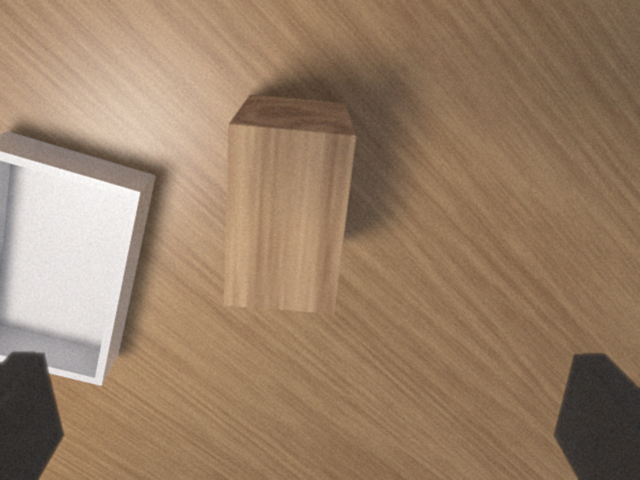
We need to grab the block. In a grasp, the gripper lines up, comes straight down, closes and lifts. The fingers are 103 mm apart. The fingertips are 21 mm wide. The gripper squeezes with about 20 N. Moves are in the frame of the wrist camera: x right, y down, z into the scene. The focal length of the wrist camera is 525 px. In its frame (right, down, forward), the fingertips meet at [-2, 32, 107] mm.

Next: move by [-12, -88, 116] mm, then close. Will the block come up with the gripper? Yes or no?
Yes

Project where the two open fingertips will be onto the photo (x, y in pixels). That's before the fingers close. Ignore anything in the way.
[165, 106] and [408, 108]
